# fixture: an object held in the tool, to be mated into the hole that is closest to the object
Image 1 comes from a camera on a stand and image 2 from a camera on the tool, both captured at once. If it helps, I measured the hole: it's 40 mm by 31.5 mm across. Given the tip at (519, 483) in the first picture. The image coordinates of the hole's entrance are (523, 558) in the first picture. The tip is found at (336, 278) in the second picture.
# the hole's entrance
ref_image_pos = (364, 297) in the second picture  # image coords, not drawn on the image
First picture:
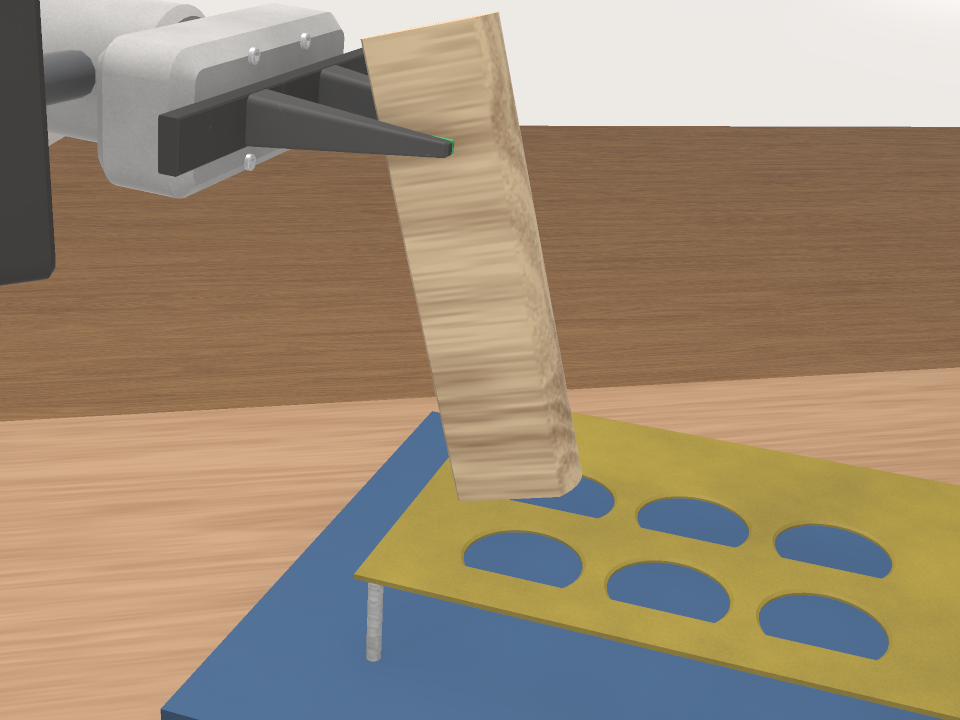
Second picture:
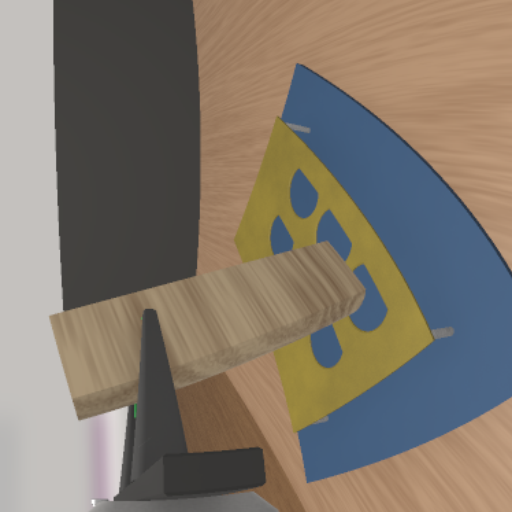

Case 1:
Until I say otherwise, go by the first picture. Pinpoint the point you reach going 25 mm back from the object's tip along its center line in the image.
(504, 409)
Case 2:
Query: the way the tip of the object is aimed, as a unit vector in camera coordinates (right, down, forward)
[0.19, 0.94, 0.28]
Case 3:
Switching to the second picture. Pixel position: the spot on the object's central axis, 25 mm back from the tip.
(305, 290)
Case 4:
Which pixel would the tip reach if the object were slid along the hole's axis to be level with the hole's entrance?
(379, 279)
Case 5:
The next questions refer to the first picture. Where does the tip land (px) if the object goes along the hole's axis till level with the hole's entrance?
(511, 583)
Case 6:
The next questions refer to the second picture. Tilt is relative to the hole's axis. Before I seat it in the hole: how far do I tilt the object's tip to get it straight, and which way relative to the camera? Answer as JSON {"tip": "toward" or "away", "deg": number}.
{"tip": "toward", "deg": 8}
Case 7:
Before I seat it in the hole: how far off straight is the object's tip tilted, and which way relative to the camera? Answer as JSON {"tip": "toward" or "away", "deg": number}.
{"tip": "away", "deg": 8}
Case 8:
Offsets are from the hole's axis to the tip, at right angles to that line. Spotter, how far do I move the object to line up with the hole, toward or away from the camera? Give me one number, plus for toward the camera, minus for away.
-13 mm
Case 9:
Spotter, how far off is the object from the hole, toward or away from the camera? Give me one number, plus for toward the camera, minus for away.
+13 mm
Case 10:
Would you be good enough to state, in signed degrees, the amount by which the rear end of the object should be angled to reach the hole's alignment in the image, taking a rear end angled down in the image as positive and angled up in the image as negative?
-13°
